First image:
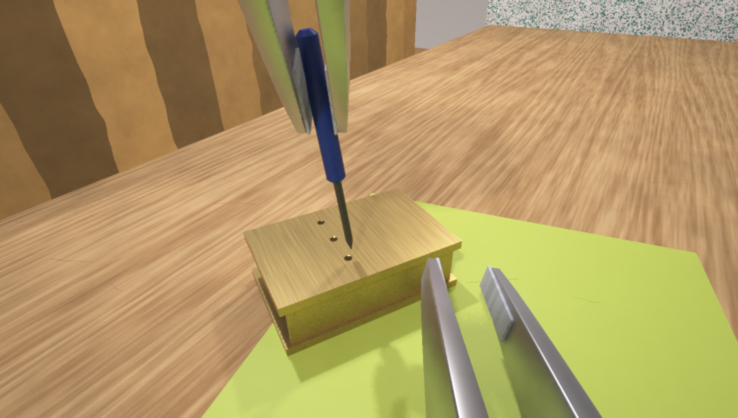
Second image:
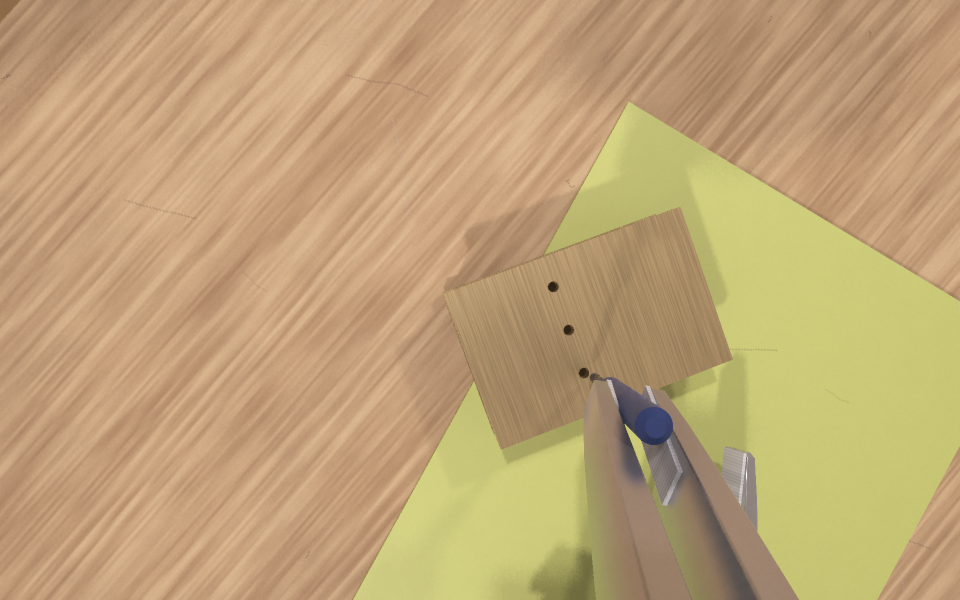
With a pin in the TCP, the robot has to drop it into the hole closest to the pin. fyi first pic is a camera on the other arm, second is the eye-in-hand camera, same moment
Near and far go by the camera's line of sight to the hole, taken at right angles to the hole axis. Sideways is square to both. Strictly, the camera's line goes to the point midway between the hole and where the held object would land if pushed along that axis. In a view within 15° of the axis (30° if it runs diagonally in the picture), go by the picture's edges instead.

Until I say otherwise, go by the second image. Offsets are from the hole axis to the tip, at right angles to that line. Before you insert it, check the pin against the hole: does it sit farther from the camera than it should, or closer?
Farther

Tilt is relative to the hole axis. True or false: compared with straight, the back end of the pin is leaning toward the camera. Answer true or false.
true

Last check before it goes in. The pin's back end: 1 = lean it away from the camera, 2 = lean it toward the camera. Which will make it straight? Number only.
1
